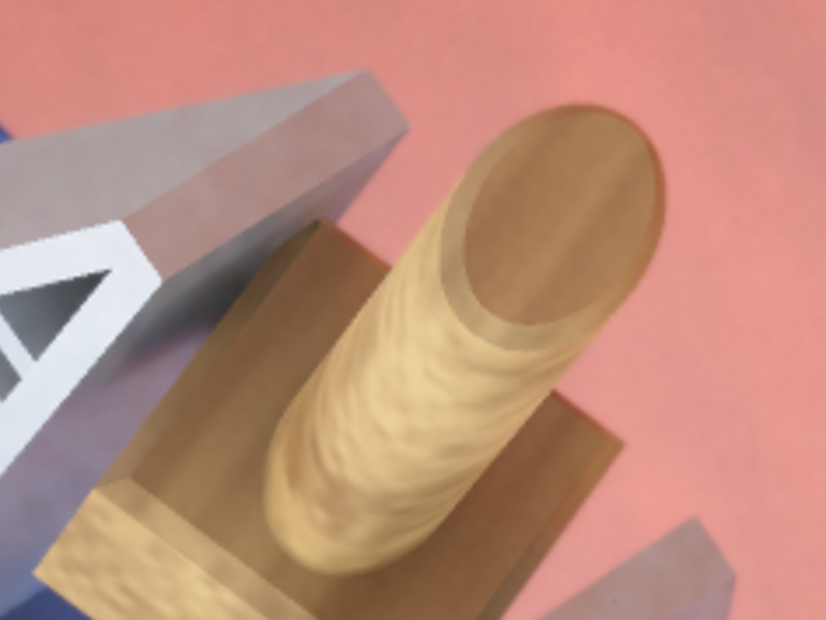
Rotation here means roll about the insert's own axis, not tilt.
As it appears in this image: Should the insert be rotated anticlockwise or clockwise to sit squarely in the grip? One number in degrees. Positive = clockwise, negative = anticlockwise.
+18

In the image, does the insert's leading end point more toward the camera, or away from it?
Toward

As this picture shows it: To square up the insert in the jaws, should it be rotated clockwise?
Yes

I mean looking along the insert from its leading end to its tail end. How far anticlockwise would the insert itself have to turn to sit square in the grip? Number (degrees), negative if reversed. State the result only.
-18

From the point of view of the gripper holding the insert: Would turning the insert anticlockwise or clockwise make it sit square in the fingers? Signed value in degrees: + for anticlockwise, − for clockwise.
+18
